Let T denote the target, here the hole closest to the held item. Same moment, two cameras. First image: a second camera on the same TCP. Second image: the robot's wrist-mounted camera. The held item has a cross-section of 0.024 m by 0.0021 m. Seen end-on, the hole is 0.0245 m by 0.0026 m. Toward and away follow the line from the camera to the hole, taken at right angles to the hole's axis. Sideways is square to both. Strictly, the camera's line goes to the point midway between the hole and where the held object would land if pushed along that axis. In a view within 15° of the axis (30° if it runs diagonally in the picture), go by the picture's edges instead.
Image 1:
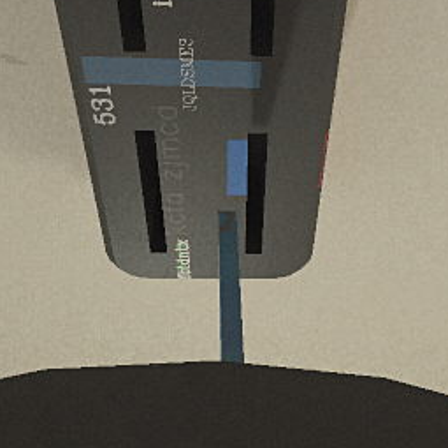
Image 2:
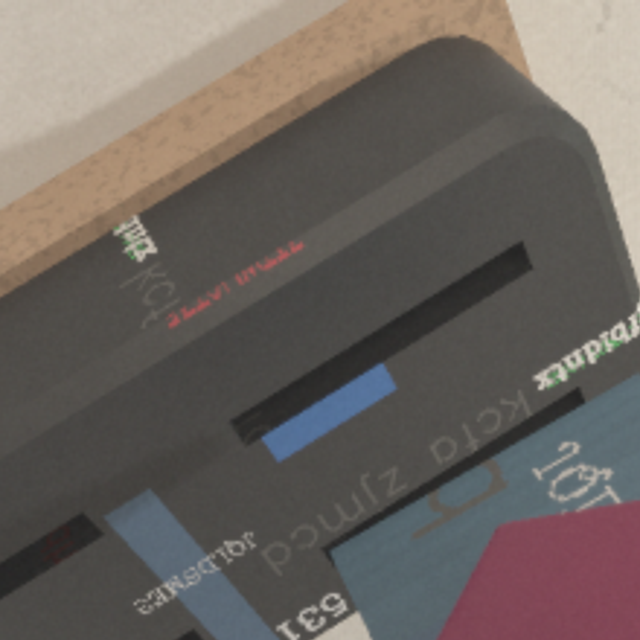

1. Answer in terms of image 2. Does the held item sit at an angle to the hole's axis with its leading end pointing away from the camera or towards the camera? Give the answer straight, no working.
away
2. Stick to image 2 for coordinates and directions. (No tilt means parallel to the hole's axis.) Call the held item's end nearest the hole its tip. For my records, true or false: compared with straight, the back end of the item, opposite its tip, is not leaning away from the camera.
True
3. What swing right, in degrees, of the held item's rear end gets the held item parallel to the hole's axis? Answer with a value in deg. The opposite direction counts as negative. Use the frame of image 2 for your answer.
3
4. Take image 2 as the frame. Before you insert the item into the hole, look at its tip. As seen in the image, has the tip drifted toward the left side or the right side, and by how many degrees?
The right side, 3 degrees
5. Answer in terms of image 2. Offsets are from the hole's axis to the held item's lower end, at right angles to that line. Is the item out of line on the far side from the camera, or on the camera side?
On the far side from the camera, 3.8 mm.
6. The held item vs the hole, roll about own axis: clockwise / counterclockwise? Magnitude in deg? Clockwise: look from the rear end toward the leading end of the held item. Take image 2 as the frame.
0 degrees
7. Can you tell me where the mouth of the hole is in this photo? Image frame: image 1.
(255, 198)
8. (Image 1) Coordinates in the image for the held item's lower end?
(227, 276)
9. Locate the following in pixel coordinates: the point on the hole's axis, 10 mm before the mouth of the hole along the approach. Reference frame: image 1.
(256, 254)
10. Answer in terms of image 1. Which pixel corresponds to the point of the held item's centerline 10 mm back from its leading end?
(229, 340)
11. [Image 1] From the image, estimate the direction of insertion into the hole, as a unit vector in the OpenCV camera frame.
[-0.05, -0.75, 0.66]
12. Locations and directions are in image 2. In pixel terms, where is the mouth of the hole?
(383, 343)
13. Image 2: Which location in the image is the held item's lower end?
(489, 470)
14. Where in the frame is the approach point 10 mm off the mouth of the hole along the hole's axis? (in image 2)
(440, 418)
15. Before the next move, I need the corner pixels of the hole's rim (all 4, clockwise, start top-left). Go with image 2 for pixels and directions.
(227, 422), (522, 239), (533, 268), (245, 447)
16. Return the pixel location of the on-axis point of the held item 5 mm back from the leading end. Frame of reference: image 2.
(516, 513)
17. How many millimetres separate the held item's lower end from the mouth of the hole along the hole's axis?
12.8 mm
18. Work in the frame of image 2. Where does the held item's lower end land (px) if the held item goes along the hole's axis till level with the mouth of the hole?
(415, 375)
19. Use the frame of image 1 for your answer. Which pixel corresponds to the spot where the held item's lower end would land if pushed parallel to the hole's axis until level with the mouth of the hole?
(228, 203)
